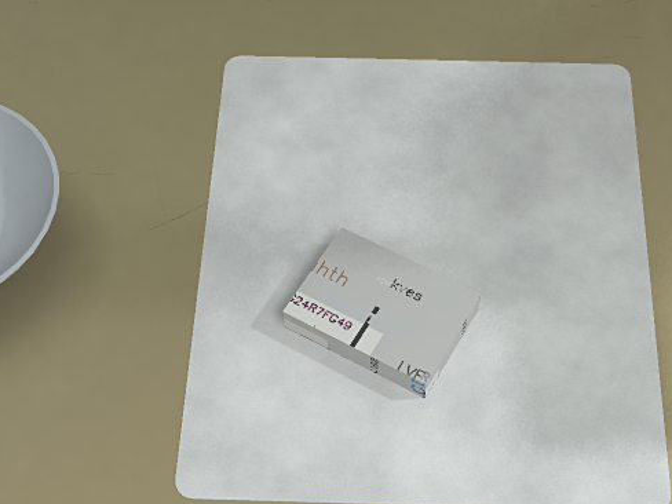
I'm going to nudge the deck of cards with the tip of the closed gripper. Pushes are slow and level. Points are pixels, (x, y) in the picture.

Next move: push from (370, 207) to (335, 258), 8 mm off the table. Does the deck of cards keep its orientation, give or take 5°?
No
